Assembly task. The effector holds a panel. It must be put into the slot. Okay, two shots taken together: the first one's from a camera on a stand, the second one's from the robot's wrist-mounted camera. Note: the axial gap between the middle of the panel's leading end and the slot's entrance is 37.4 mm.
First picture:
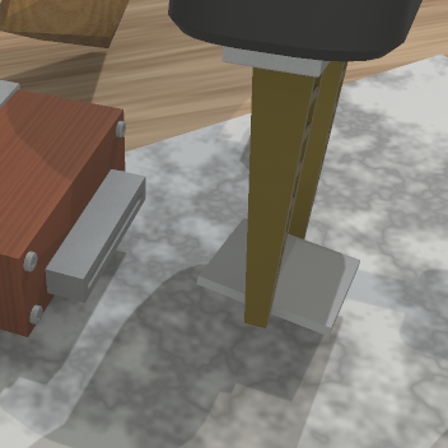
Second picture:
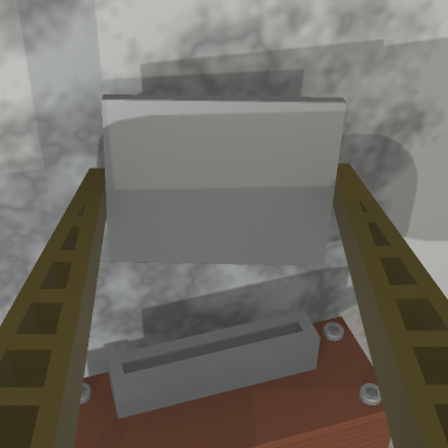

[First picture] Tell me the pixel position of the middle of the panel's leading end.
(221, 248)

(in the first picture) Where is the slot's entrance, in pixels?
(116, 236)

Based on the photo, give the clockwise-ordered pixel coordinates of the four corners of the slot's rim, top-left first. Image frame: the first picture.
(142, 189), (142, 197), (88, 288), (88, 280)

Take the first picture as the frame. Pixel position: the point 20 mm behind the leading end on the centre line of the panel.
(278, 270)

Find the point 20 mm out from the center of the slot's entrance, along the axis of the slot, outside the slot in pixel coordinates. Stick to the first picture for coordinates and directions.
(170, 249)

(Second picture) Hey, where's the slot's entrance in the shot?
(213, 346)

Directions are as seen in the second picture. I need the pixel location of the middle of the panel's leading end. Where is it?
(215, 260)

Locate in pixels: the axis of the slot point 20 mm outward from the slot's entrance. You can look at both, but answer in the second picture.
(213, 296)

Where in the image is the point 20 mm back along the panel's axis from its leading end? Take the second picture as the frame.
(219, 189)

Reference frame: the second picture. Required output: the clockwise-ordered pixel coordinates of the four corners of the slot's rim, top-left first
(121, 363), (298, 321), (303, 330), (124, 374)

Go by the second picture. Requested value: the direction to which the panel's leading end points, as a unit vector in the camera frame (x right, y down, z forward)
[0.00, 0.88, 0.47]

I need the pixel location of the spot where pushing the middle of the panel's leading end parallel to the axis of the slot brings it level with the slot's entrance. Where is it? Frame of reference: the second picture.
(216, 361)

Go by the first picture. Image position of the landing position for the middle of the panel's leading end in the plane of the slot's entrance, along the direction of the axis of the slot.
(117, 223)

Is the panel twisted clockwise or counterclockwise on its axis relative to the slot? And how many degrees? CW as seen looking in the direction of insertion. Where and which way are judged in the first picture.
16° clockwise

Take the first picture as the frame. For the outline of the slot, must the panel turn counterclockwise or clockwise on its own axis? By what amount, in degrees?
16° counterclockwise

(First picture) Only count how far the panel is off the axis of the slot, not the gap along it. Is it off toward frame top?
Yes

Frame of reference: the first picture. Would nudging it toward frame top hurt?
Yes

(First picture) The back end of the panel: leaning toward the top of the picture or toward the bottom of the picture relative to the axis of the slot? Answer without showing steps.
down

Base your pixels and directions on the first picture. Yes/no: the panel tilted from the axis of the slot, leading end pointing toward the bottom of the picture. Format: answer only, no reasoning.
no

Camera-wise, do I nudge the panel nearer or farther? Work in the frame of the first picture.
farther

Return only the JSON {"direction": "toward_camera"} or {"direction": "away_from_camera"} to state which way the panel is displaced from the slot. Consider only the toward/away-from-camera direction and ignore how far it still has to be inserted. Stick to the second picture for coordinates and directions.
{"direction": "toward_camera"}
